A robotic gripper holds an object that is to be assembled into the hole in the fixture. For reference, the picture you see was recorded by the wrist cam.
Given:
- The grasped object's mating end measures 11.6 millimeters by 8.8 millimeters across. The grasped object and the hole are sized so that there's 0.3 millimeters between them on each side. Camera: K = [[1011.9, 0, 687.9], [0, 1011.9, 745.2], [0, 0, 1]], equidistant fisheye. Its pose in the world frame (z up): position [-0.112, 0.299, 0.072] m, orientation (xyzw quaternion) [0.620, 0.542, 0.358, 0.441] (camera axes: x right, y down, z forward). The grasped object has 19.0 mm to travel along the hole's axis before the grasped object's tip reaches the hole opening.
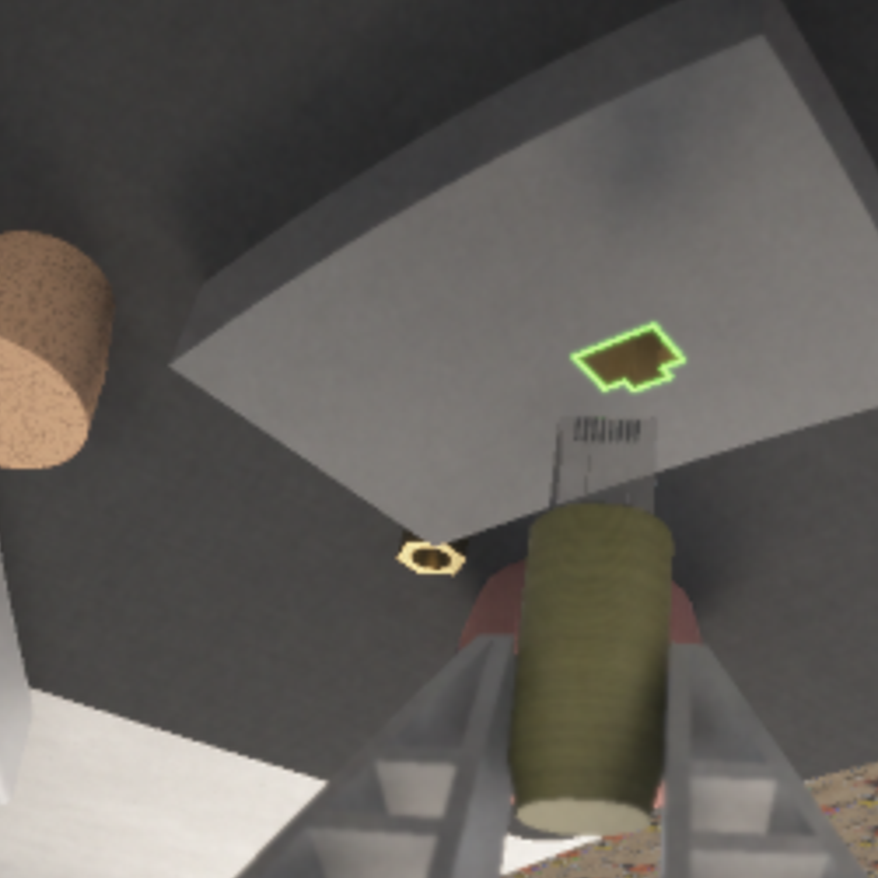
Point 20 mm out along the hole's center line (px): [617, 474]
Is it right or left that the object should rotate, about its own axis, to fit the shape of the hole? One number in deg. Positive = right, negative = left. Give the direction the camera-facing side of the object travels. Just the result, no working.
-32
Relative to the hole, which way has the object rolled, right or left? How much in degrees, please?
Right, 32°
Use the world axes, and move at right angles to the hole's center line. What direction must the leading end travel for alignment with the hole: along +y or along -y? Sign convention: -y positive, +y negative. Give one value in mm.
+0.4
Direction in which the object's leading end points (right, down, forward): [0.02, -0.93, 0.37]
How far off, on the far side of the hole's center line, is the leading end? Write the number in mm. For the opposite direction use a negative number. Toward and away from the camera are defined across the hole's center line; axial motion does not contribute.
-6.9
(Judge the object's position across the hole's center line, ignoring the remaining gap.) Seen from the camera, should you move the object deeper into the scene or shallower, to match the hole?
Deeper
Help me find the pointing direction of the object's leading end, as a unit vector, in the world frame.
[0.02, -0.02, -1.00]
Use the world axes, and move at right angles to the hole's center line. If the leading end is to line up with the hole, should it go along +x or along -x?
+x
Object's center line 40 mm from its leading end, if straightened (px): [582, 744]
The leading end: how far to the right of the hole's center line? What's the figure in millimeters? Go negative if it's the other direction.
-1.6
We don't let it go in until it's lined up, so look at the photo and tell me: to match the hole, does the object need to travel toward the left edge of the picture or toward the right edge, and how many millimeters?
Toward the right edge, 1.6 mm
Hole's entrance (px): [628, 358]
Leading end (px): [608, 433]
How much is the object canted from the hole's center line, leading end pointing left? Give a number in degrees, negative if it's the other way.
+1
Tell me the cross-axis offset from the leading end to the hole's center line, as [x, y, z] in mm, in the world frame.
[7.1, -0.4, 0.0]
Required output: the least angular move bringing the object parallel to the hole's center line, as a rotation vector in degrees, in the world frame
[1, 1, 0]
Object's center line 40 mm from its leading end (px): [587, 741]
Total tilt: 1°
